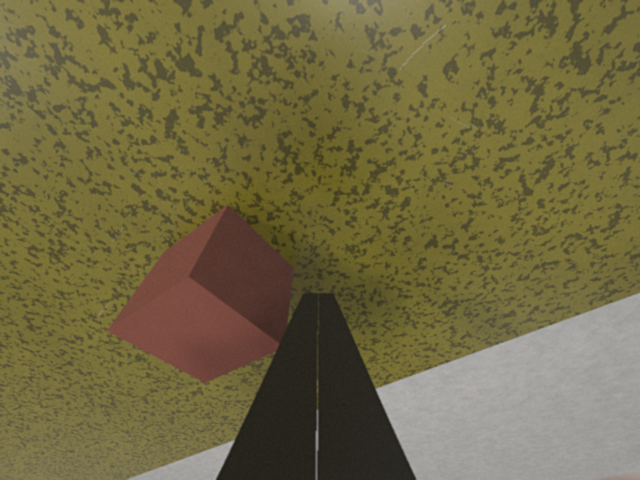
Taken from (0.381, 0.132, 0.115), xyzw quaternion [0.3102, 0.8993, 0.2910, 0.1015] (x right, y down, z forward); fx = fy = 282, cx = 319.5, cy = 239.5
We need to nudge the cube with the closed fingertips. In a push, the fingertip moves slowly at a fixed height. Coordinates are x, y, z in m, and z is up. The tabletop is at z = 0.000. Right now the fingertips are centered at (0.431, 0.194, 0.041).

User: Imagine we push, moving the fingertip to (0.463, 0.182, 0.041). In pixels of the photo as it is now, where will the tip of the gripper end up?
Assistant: (236, 315)

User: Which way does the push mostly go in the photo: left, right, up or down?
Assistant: left

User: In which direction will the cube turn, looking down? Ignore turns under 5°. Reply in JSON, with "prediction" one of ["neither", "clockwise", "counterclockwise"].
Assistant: {"prediction": "neither"}

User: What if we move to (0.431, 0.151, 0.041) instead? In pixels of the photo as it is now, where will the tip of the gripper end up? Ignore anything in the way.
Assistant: (231, 220)

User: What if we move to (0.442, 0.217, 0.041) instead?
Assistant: (329, 337)

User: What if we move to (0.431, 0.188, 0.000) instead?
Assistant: (310, 226)

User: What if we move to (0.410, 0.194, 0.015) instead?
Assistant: (356, 232)

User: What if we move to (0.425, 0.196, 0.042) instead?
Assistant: (333, 296)

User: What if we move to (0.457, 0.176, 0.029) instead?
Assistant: (241, 280)
